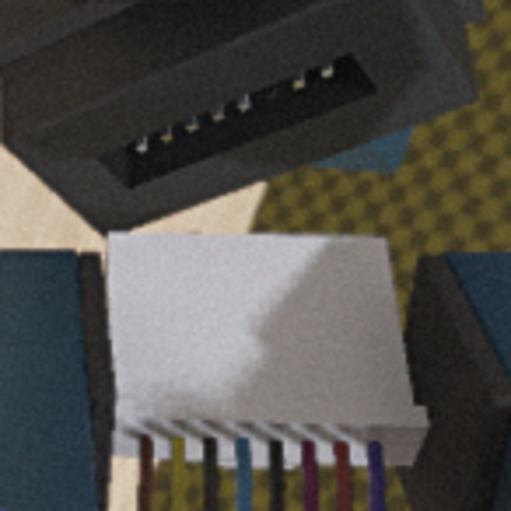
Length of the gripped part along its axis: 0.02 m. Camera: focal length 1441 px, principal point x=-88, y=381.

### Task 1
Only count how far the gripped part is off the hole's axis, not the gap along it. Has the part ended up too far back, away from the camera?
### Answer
Yes
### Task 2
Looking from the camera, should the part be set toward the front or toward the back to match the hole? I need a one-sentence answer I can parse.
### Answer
It should be set toward the front.
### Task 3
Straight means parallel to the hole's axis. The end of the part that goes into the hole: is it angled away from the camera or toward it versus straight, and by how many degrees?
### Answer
Away from the camera, 7°
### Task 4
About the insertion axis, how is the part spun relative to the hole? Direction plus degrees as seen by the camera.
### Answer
CW 35°
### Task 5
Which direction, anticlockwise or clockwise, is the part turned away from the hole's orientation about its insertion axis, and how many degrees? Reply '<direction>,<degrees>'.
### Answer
clockwise,35
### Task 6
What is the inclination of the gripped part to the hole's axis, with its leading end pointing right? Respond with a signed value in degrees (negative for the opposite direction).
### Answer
0
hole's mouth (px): x=231, y=125
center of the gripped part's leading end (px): x=241, y=251
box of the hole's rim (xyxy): [95, 52, 379, 189]
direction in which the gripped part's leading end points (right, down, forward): [0.06, -0.81, 0.59]
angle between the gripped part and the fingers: 21 degrees
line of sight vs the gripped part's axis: 49 degrees
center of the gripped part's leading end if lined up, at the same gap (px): x=239, y=218
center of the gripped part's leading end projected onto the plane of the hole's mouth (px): x=233, y=161
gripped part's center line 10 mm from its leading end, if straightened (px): x=249, y=352
